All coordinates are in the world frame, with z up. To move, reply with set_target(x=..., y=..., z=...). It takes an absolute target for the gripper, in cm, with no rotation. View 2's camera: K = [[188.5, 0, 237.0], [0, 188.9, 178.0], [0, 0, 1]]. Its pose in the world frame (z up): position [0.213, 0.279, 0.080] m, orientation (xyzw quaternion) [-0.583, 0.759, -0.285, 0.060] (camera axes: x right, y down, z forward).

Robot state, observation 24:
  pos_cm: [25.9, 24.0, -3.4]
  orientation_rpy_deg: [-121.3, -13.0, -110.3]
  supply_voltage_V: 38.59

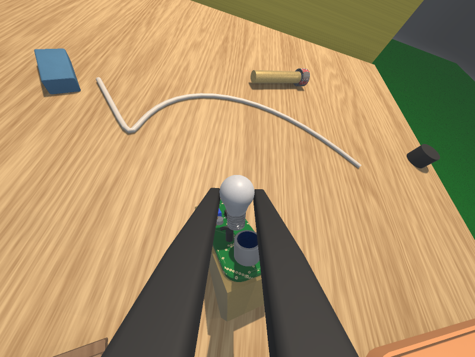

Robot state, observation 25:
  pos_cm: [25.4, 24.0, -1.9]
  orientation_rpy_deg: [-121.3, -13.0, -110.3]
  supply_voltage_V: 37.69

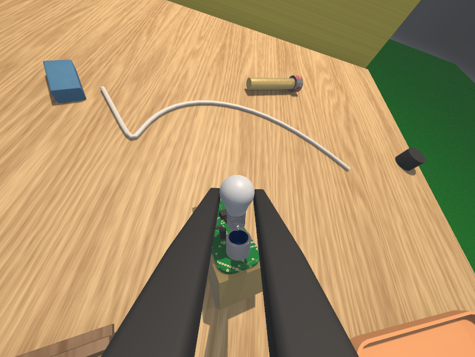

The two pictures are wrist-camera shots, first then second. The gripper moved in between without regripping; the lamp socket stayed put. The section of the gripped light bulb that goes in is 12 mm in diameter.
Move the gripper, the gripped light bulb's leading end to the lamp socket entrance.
set_target(x=24.7, y=23.8, z=-2.8)
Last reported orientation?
[-121.3, -13.0, -110.3]
